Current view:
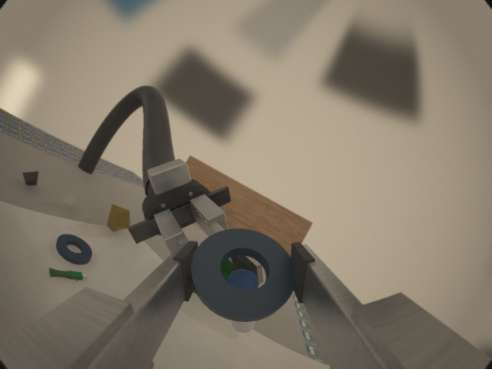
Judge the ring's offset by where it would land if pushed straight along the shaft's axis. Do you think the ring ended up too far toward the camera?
Yes
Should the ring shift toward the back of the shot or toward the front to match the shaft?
Toward the back
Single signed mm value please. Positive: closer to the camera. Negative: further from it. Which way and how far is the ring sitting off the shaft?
2
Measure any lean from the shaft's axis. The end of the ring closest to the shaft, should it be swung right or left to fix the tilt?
It should be swung right.
